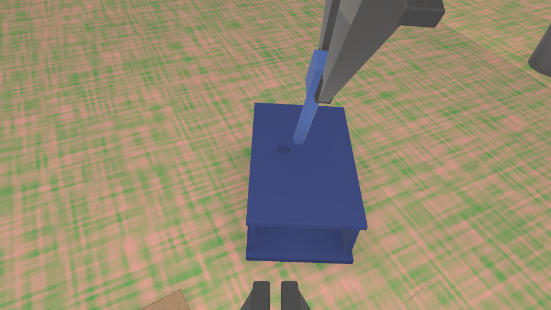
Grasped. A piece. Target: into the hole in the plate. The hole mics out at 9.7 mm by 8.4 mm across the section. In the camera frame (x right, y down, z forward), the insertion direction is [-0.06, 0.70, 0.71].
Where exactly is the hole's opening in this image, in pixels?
(283, 149)
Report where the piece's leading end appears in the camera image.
(298, 139)
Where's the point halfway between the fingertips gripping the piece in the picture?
(321, 86)
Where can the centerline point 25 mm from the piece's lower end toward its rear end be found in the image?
(305, 119)
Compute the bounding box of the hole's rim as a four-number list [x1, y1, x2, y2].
[276, 145, 290, 153]
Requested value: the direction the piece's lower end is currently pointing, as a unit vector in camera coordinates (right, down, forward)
[-0.11, 0.43, 0.90]
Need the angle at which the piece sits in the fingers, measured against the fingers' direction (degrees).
0
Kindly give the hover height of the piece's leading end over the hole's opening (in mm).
10.4
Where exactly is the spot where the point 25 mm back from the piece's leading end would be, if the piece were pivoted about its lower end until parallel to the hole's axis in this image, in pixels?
(303, 109)
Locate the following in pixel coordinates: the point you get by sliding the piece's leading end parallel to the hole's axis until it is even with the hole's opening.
(297, 150)
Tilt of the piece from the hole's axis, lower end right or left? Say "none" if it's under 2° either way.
Left
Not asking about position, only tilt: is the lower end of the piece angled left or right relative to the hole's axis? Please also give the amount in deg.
5° left
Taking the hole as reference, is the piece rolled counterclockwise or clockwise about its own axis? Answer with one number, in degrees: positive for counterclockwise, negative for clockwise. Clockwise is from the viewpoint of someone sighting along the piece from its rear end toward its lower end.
3
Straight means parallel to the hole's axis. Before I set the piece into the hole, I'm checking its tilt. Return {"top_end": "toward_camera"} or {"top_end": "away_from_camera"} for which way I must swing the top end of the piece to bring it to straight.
{"top_end": "away_from_camera"}
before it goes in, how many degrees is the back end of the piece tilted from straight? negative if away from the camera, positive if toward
+19°
